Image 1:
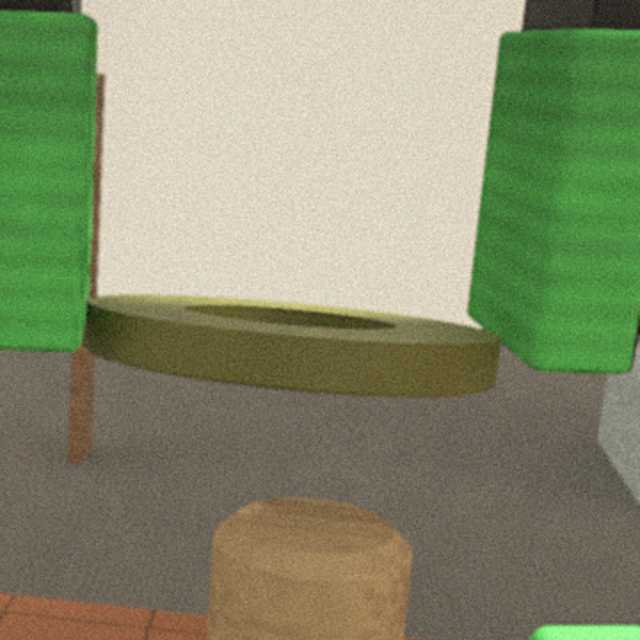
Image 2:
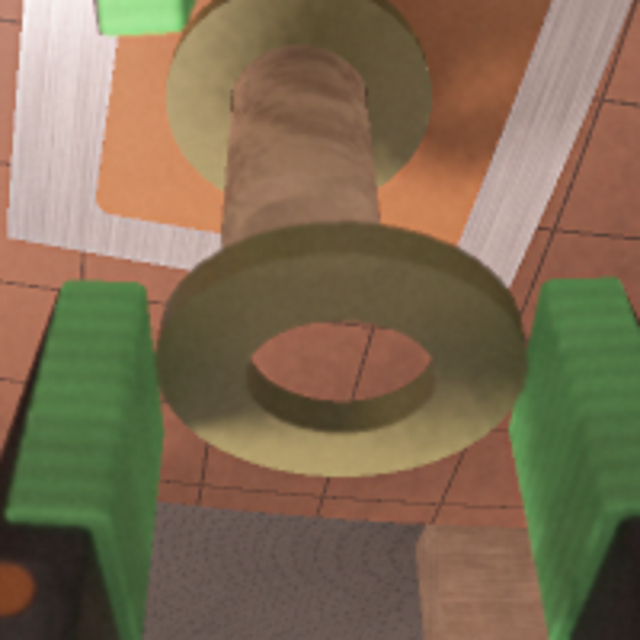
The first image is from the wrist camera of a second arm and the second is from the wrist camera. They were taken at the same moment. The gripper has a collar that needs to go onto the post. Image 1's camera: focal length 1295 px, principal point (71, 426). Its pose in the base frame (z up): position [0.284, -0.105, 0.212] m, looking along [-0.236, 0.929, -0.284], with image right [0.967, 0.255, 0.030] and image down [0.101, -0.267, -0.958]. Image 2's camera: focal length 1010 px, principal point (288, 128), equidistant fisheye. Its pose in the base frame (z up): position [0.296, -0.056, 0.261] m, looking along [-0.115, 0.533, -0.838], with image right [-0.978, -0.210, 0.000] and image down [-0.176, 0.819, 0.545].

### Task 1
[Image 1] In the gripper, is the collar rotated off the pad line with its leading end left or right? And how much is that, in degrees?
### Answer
Left, 2°
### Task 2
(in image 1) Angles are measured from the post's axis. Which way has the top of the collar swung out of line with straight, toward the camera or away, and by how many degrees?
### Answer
Away from the camera, 7°
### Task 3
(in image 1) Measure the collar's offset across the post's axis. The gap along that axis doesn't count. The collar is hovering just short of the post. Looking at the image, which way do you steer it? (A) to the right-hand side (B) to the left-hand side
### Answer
A
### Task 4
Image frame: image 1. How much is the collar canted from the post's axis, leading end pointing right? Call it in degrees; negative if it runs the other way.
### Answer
-1
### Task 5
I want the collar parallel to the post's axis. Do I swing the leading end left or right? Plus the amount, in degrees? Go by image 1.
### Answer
Right, 1°
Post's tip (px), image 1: (313, 524)
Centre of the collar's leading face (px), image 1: (284, 363)
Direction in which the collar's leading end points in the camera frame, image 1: [-0.08, 0.98, 0.18]
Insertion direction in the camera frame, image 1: [-0.03, 0.96, 0.28]
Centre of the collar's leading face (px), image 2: (341, 347)
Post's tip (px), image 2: (301, 248)
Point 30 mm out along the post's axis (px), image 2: (304, 439)
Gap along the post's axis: 16.7 mm
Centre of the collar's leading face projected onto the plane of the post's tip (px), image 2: (335, 250)
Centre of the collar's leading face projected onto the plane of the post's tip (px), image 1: (271, 521)
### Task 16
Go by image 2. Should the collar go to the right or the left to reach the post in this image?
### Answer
The left
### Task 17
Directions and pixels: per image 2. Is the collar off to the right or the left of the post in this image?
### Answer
The right
